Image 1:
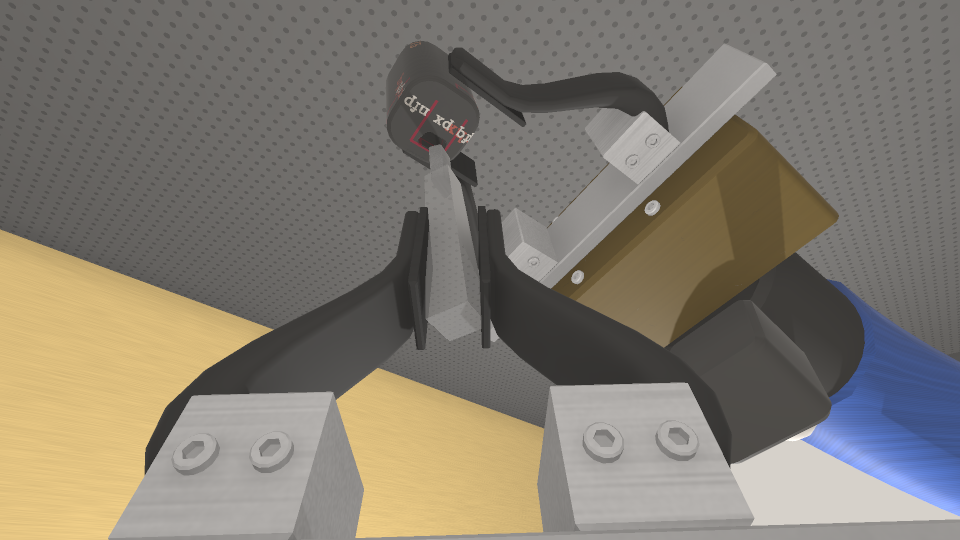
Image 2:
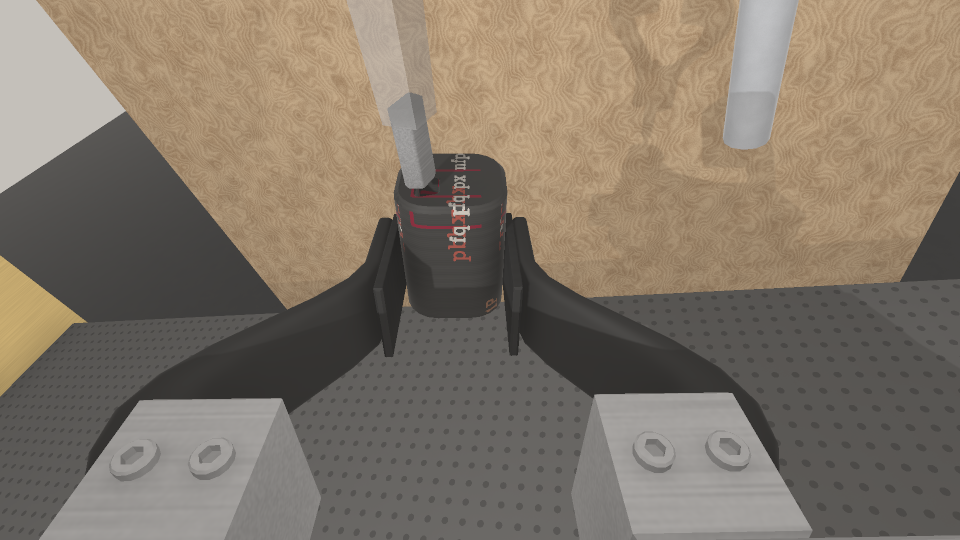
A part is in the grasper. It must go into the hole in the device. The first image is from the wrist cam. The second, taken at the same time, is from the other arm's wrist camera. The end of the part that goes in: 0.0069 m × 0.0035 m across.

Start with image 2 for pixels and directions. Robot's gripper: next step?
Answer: Tilt the part's rear end 5.4 deg to the right, pivoting on its tip. Twist it 25.9 deg anticlockwise, as seen from its rear end. Shift the part 1 mm to the right and 2 mm away from the viewer. Then slide it straight in.
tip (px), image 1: (440, 152)
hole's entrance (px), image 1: (433, 142)
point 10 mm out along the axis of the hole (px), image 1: (436, 160)
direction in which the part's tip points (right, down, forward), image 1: [-0.12, -0.73, 0.67]
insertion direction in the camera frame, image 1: [-0.16, -0.67, 0.73]
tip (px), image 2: (422, 180)
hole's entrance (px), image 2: (427, 184)
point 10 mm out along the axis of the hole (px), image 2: (423, 137)
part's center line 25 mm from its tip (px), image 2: (393, 39)
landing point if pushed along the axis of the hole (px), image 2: (423, 191)
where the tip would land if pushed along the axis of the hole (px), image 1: (439, 148)
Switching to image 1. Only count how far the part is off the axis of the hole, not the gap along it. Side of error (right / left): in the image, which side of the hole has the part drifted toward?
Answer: Right
